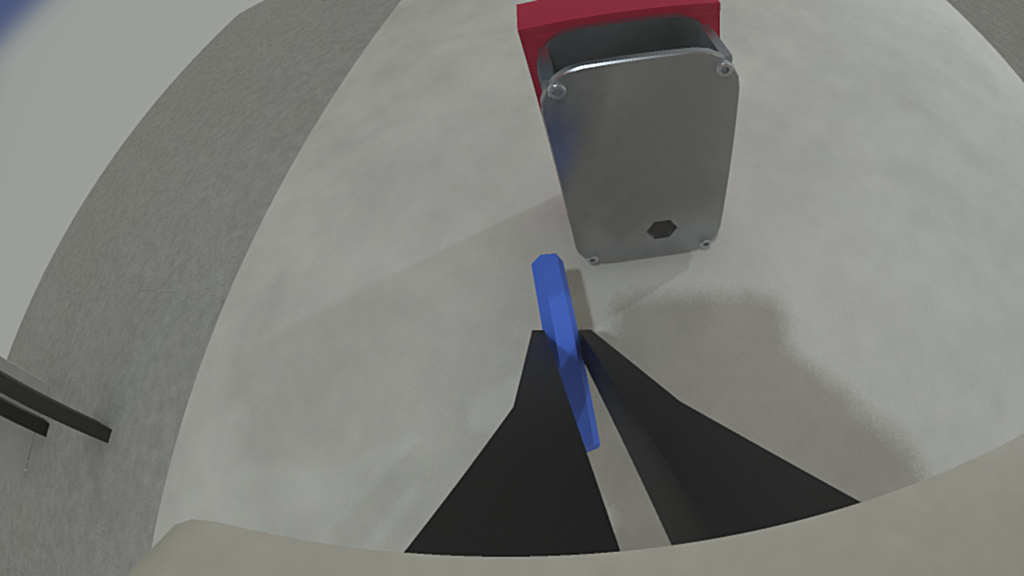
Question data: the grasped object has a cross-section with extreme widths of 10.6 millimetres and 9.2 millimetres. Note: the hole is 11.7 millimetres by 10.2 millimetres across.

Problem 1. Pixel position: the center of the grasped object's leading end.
x=546, y=261
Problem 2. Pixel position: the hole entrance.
x=662, y=229
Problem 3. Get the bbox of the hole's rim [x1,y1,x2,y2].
[647, 220, 676, 238]
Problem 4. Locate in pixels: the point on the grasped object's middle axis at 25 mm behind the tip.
x=559, y=328
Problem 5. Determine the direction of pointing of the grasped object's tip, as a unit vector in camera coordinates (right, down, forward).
[-0.11, -0.83, 0.55]
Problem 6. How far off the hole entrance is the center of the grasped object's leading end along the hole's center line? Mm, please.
14.4 mm
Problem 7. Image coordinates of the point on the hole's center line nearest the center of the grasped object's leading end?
x=669, y=262
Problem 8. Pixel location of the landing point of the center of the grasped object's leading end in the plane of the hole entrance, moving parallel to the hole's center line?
x=544, y=227
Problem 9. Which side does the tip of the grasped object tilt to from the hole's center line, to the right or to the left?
Left
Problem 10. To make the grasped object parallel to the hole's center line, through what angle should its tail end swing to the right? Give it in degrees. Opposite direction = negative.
-6.4
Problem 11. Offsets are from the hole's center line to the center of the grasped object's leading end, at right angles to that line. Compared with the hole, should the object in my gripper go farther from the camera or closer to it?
It should go farther from the camera.
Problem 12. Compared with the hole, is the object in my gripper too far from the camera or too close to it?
It's too close to the camera.
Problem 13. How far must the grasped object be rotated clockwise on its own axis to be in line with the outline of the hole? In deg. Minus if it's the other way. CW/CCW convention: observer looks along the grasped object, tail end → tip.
-15.1
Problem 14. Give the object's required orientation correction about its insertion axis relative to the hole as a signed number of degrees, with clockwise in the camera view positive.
-15.1°
